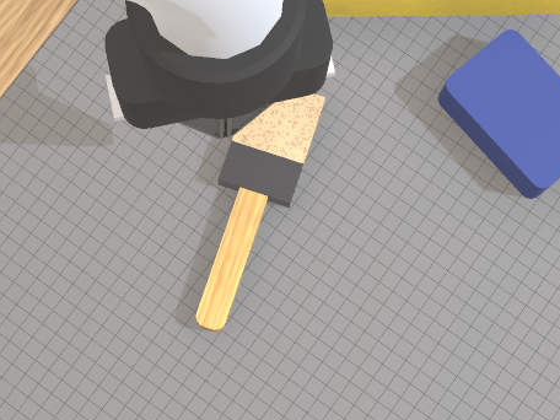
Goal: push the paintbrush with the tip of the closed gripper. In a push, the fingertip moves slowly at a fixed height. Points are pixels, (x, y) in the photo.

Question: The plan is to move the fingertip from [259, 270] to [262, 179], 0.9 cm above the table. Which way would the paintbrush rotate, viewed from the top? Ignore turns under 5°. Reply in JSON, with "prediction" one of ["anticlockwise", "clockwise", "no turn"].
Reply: {"prediction": "no turn"}
